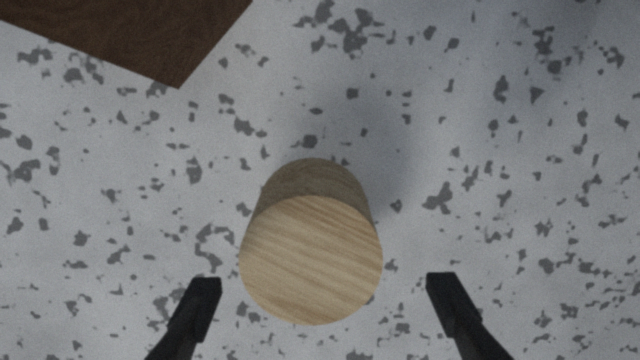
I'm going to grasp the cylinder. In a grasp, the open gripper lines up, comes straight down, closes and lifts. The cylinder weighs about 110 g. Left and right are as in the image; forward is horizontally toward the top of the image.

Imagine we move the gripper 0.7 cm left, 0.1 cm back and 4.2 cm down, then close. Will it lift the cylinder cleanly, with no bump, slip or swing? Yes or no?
Yes

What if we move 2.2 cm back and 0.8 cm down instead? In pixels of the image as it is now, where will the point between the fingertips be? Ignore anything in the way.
[323, 320]

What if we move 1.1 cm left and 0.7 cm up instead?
[293, 292]

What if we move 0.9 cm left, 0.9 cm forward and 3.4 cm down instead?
[302, 225]

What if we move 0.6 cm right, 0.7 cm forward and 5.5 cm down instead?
[334, 213]

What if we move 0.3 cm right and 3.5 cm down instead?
[328, 243]

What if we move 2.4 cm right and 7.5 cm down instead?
[365, 211]

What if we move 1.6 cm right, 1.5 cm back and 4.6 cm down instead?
[354, 259]

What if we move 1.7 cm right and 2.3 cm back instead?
[366, 333]
